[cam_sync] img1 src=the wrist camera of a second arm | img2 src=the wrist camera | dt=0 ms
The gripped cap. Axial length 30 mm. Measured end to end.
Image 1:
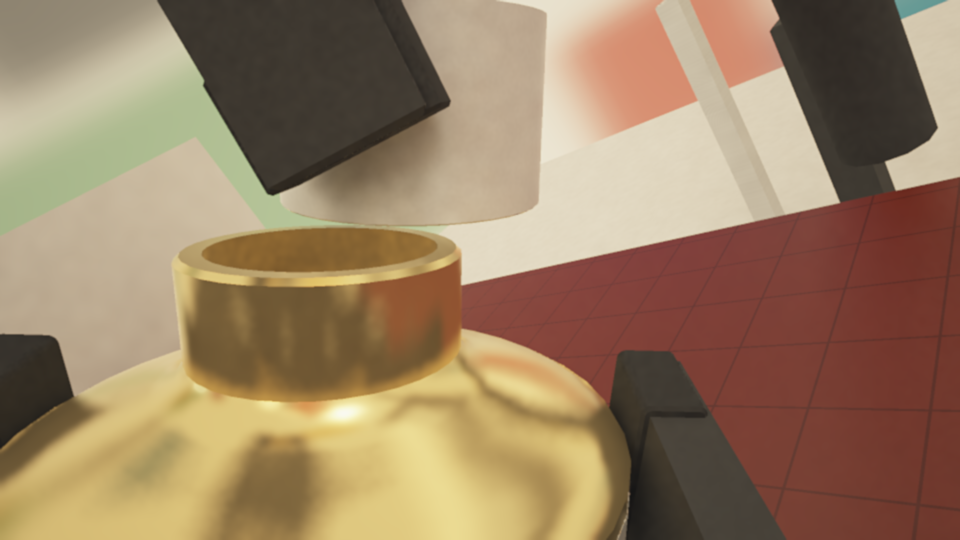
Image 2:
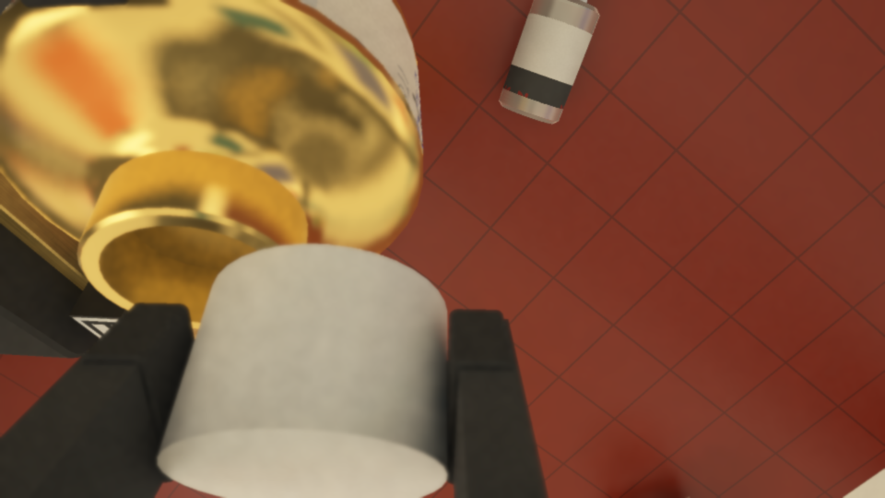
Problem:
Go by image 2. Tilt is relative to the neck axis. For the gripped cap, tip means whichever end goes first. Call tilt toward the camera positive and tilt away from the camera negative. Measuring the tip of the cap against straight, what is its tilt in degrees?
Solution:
+2°

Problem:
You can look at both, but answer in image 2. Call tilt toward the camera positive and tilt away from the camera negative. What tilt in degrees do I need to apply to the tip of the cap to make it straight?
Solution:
-2°

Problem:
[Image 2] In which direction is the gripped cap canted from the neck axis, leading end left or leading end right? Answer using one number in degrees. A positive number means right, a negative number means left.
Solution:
+4

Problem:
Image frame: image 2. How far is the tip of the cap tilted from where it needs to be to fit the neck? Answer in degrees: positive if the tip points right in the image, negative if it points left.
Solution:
+4°
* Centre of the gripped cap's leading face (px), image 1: [413, 197]
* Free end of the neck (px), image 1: [325, 245]
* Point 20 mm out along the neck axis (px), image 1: [318, 95]
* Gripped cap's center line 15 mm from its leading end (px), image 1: [411, 109]
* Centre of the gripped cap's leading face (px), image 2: [333, 313]
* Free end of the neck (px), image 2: [195, 280]
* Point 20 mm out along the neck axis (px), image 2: [168, 382]
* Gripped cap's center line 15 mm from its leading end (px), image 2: [322, 387]
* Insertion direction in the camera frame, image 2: [-0.08, -0.79, 0.61]
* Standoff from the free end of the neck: 4 mm
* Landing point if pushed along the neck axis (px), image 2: [334, 295]
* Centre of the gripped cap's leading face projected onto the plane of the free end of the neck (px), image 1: [413, 221]

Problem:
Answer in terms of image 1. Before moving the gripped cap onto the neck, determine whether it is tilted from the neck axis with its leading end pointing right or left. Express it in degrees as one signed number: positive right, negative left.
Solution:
+1

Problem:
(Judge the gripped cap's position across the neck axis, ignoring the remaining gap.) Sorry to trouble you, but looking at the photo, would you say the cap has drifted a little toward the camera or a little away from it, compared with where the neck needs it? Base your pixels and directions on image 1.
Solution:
away
